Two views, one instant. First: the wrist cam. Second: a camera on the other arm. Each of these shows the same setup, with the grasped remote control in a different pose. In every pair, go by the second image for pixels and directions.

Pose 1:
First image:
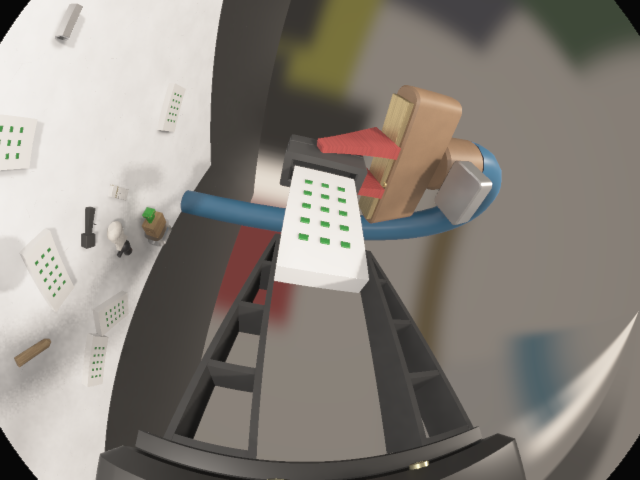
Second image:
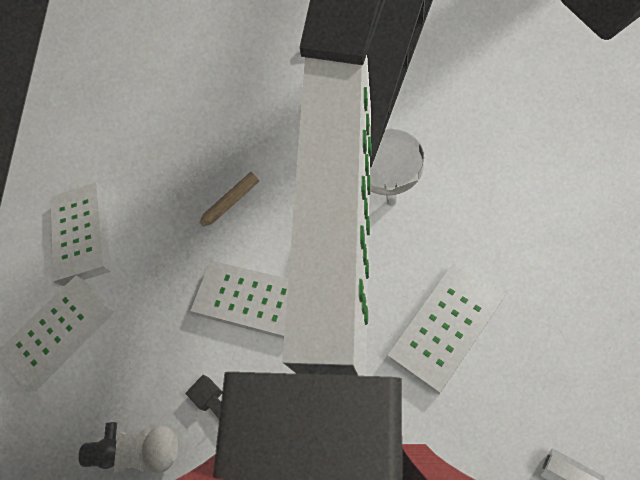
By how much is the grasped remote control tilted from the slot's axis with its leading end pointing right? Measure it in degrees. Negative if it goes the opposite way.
0

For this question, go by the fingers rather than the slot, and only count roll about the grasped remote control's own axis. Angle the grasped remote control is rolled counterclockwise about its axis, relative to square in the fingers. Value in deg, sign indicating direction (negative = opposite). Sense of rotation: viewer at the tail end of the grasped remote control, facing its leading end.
0

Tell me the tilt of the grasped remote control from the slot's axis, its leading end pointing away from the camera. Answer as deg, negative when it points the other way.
0

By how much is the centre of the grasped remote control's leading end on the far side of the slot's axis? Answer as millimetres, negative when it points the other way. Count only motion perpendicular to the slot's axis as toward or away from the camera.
0

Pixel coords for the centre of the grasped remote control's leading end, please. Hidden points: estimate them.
(330, 378)

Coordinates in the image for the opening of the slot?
(330, 392)

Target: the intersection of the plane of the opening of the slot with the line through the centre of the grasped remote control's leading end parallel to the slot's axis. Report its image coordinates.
(330, 392)

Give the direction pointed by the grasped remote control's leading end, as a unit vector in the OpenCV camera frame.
[-0.05, 0.93, -0.36]

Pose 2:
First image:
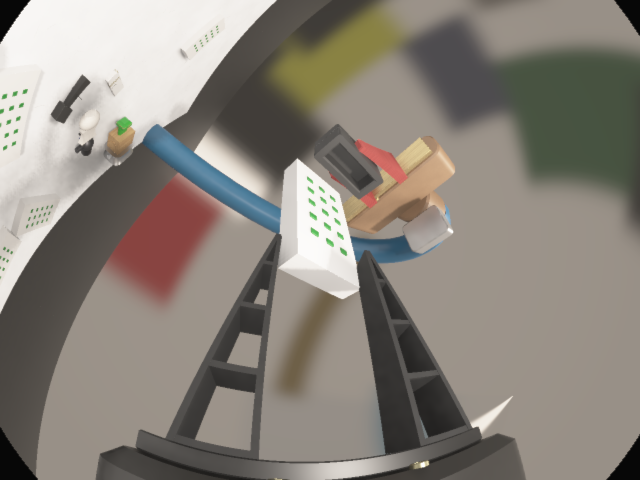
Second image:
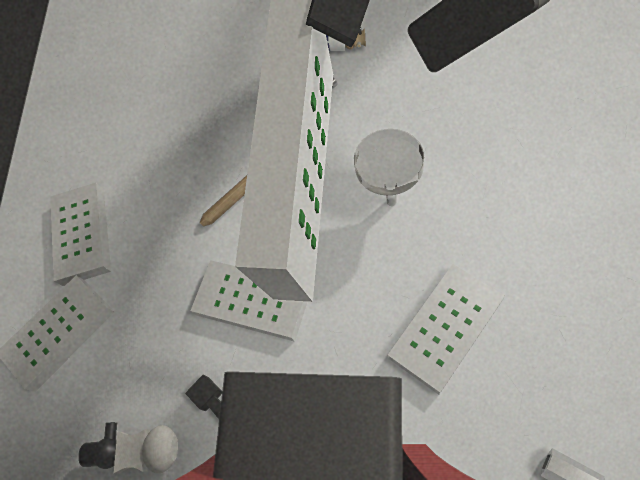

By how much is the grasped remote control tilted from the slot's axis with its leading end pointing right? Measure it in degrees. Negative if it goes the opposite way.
-2

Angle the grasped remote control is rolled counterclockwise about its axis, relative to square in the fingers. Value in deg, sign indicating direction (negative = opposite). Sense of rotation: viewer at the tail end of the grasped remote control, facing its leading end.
-31

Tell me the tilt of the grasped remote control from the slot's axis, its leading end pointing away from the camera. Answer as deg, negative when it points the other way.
5

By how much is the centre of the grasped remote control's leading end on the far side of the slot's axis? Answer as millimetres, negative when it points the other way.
28

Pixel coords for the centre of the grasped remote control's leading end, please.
(278, 286)

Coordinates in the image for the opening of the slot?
(330, 392)

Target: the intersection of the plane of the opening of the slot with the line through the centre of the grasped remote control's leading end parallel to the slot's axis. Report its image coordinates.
(269, 400)

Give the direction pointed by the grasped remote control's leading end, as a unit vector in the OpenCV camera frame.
[-0.08, 0.96, -0.28]

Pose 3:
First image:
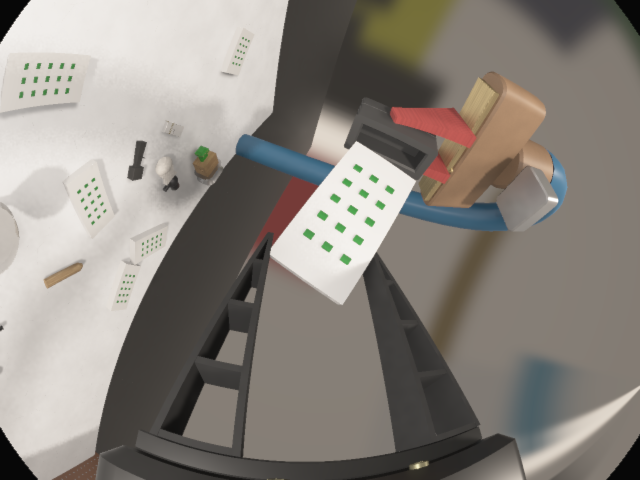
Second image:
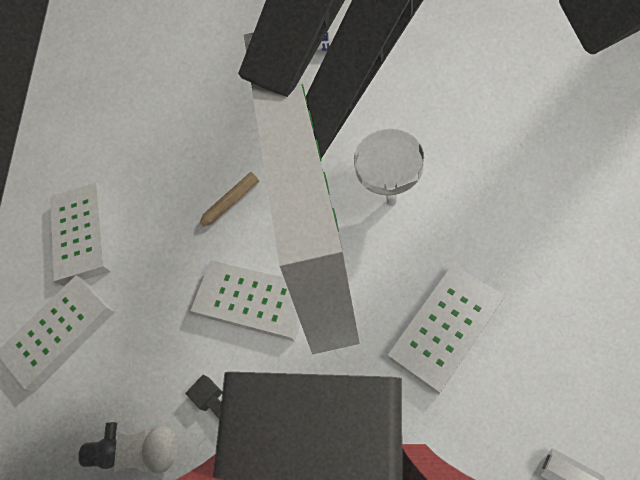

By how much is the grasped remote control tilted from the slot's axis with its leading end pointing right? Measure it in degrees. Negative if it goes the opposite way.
13

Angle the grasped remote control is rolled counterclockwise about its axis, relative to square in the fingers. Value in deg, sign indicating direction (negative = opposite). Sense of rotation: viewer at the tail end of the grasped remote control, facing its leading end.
7

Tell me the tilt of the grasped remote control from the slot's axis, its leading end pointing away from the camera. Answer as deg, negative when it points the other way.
-16

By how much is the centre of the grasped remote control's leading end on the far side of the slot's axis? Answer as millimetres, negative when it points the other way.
3

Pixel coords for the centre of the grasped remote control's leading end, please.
(325, 310)

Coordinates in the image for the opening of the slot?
(330, 392)

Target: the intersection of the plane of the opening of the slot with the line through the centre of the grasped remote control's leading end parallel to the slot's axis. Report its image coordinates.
(321, 393)

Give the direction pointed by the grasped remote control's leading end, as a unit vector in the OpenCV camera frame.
[0.18, 0.78, -0.59]

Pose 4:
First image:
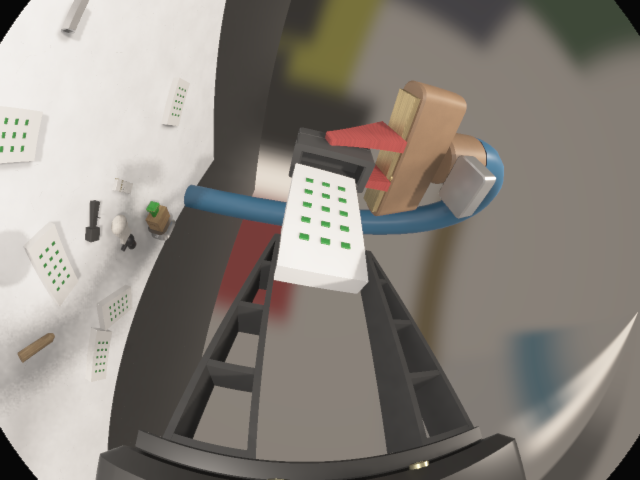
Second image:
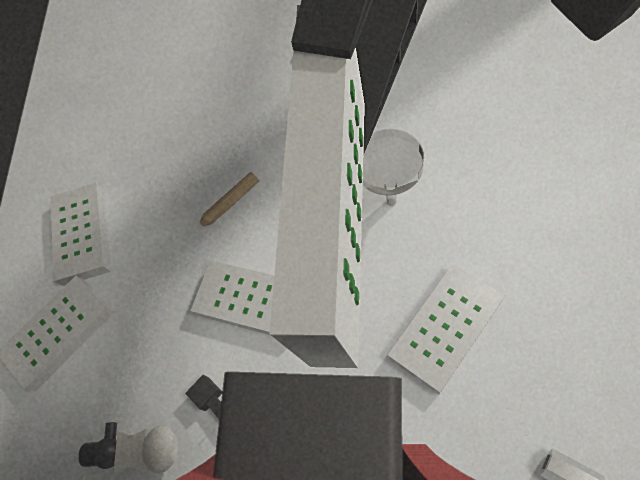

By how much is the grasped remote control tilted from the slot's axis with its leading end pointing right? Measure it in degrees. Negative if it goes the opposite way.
0

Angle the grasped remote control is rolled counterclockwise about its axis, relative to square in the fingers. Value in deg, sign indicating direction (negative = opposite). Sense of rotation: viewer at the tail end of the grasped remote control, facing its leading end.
-2

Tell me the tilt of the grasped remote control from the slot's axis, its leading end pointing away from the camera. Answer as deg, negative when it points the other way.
0

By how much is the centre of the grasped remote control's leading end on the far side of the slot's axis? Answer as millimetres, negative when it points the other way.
6

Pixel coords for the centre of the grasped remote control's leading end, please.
(320, 353)

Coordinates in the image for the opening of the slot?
(330, 392)

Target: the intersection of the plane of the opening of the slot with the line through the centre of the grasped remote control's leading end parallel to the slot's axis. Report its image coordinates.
(318, 394)

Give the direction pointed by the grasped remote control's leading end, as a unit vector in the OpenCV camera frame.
[-0.05, 0.93, -0.36]

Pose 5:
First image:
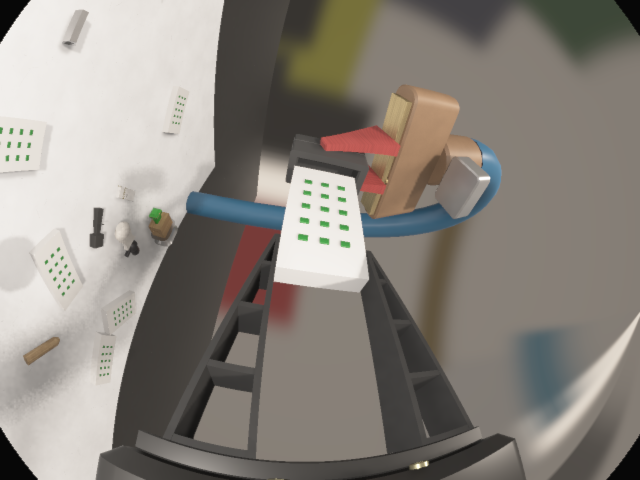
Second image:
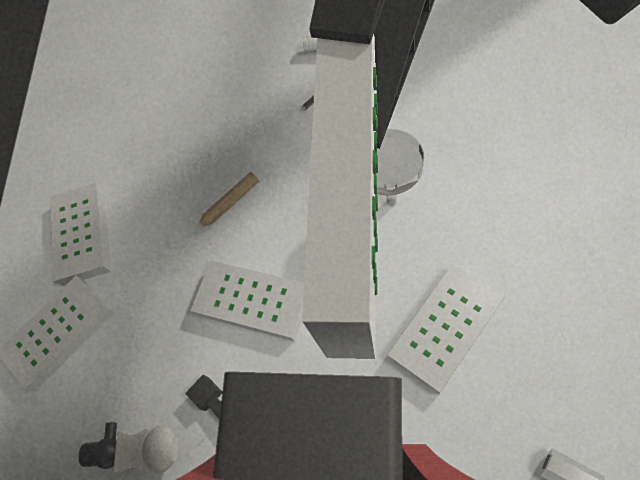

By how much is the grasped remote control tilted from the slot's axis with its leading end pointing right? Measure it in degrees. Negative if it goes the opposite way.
1

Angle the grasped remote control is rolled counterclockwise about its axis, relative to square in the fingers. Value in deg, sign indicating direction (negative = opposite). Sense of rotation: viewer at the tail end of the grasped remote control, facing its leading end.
2

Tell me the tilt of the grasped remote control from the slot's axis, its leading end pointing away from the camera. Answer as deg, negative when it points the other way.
0

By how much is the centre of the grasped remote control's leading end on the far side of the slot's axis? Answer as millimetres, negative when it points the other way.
3

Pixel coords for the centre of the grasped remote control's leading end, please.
(344, 343)

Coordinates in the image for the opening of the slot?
(330, 392)

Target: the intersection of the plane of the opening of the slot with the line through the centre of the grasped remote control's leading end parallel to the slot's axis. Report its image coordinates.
(342, 394)

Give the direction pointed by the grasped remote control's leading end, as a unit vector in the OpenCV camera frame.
[-0.04, 0.93, -0.36]
